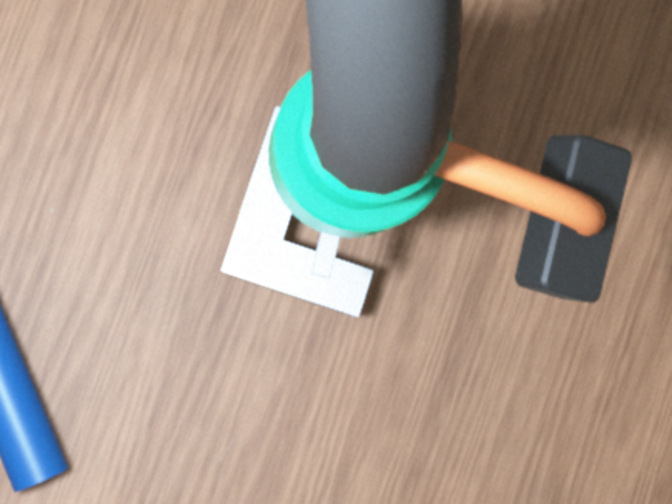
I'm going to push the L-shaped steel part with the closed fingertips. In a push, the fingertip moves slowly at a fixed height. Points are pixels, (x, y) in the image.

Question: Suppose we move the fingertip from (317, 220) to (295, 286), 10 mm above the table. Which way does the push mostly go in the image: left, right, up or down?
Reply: down

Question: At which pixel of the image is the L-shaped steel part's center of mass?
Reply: (286, 226)

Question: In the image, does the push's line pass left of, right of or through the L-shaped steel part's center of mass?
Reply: Right of it

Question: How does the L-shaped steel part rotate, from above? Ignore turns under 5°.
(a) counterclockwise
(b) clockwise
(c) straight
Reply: b
